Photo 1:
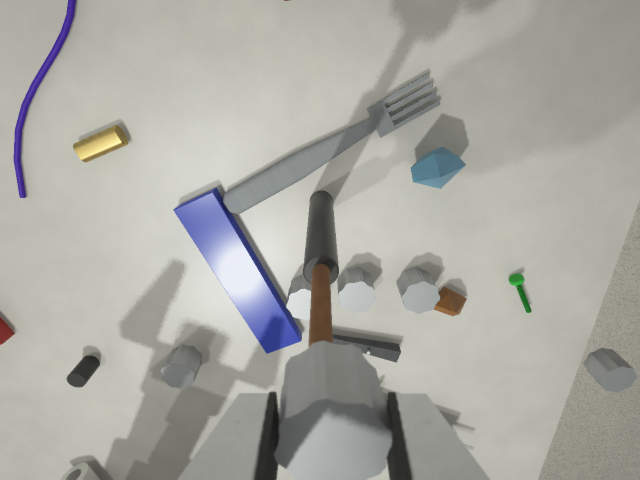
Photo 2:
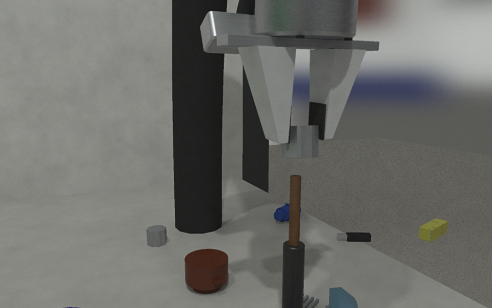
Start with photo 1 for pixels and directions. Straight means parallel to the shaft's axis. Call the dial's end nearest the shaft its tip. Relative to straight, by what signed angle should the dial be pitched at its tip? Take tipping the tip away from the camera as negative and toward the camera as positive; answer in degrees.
+6°
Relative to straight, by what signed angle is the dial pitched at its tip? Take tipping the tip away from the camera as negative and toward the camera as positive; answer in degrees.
-6°
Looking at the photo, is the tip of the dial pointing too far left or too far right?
It's pointing too far left.
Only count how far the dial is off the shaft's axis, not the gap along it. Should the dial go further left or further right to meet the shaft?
left
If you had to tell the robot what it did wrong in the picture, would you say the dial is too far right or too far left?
I'd say it's too far right.
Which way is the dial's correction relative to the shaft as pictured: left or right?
Left
